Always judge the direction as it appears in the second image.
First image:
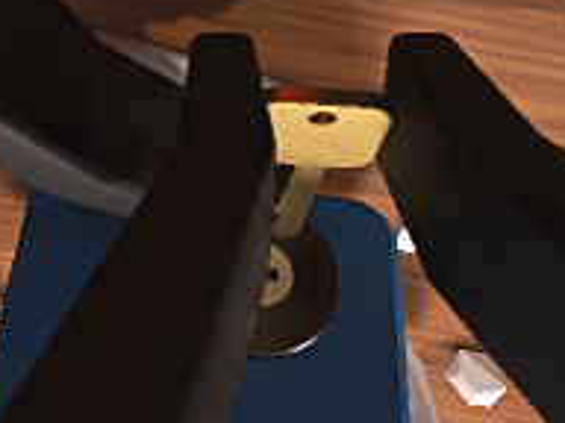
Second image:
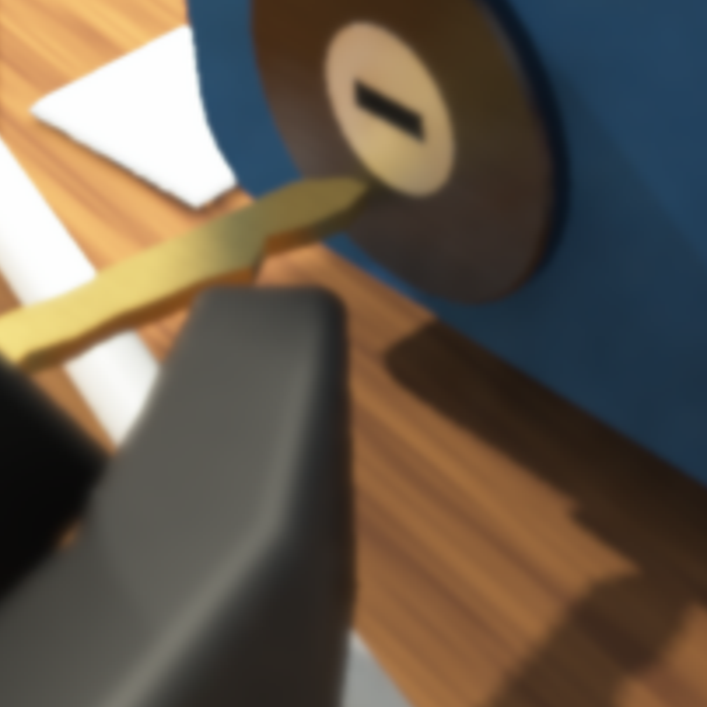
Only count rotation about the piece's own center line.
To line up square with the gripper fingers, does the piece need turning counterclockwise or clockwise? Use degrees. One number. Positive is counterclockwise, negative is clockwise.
4
